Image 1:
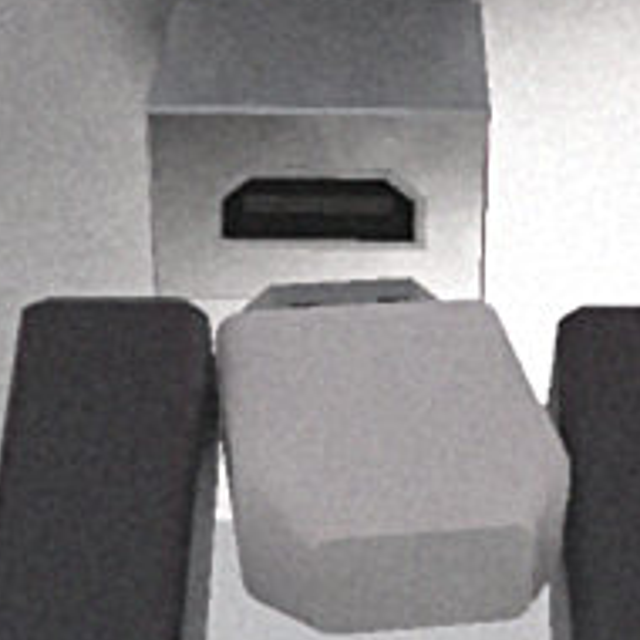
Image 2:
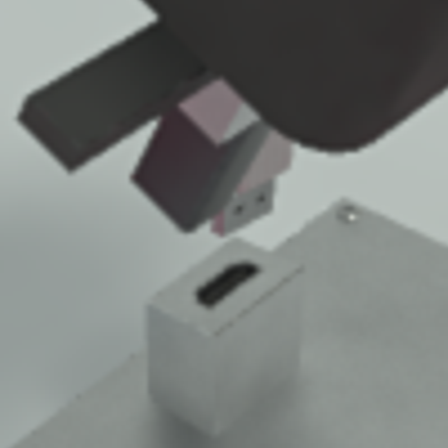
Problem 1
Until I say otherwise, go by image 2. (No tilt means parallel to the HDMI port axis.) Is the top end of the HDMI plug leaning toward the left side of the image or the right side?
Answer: Right side

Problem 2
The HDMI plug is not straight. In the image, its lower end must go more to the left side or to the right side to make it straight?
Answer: right

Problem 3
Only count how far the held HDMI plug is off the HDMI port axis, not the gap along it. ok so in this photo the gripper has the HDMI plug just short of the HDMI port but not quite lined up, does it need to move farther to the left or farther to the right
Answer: farther to the left

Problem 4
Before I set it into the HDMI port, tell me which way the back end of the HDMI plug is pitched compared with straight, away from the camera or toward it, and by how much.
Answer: Away from the camera by 9°

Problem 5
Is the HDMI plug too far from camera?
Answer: Yes

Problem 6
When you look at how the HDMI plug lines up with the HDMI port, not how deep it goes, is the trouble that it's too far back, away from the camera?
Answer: Yes

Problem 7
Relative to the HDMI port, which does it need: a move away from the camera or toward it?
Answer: toward
